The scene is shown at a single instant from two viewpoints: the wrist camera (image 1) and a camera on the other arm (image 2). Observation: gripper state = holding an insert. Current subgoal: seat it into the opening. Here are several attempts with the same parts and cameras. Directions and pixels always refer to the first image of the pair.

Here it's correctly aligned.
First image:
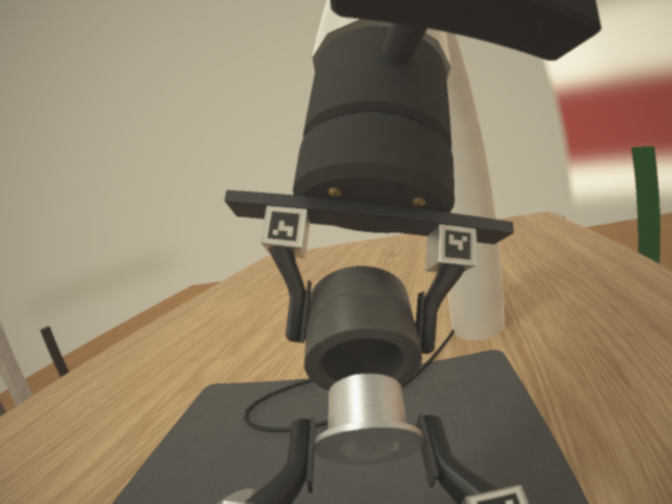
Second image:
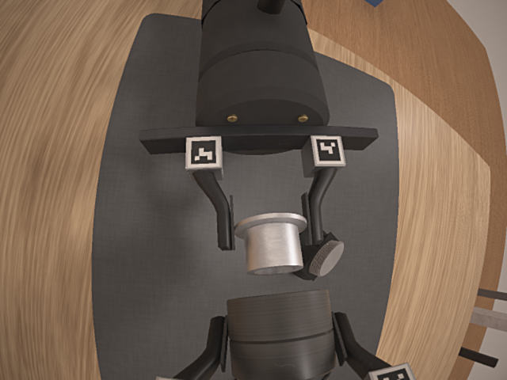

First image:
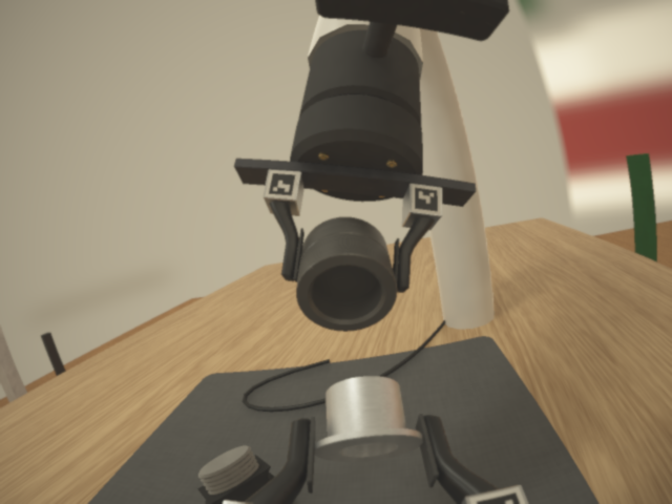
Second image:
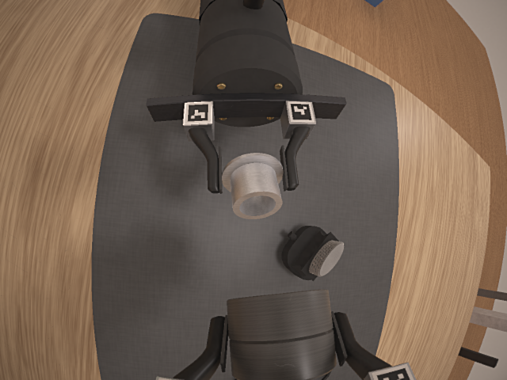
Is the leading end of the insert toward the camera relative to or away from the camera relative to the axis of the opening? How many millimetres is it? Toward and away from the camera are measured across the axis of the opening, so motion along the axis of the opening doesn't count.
Away, 5.7 mm
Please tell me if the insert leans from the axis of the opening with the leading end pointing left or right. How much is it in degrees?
Left, 1.9 deg
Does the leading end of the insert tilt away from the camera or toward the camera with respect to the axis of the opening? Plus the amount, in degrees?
Toward, 9.4 deg
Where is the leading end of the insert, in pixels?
(362, 392)
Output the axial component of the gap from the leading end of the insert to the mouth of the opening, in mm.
47.8 mm
